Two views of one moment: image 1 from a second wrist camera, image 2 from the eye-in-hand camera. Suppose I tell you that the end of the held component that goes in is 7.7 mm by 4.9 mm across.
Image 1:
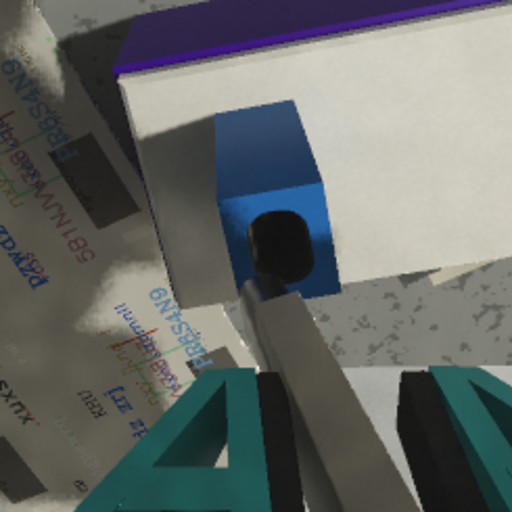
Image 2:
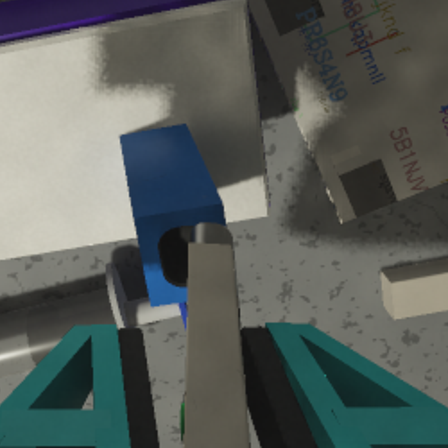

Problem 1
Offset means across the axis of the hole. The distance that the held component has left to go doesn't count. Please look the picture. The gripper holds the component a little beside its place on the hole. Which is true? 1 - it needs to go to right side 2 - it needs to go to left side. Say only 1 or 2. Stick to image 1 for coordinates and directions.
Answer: 1

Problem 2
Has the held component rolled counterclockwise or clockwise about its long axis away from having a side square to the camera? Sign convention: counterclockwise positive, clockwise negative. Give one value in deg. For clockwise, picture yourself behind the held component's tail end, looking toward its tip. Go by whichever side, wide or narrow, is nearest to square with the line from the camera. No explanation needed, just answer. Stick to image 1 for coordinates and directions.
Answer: -13

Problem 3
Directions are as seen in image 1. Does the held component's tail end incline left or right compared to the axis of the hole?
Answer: Right

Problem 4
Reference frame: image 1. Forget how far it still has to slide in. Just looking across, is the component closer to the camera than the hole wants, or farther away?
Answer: farther away

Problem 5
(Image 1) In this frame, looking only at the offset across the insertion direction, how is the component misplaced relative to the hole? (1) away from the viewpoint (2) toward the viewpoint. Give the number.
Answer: 1

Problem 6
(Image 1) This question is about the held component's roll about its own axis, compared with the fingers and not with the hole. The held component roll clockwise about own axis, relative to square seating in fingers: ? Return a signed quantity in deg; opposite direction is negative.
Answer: -7

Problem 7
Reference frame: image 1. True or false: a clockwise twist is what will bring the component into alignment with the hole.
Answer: False

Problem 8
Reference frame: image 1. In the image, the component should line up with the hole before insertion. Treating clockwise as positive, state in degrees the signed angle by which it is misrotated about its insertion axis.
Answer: +3°

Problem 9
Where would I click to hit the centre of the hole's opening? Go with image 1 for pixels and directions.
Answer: x=280, y=248

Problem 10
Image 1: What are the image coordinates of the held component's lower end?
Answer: x=263, y=304

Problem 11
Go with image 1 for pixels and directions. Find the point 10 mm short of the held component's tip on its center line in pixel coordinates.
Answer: x=301, y=389

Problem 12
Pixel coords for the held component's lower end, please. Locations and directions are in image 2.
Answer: x=212, y=248

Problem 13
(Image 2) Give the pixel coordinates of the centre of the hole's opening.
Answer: x=185, y=257

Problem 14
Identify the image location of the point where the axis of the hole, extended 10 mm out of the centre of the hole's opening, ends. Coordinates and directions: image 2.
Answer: x=206, y=327

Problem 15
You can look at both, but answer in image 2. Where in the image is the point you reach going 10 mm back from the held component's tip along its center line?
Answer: x=215, y=324

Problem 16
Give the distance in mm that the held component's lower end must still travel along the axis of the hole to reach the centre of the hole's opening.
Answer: 3.3 mm

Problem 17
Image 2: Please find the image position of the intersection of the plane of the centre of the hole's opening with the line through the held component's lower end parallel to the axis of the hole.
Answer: x=204, y=229

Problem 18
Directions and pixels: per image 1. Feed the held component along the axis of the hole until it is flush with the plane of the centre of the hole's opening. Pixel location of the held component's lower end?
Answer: x=260, y=281
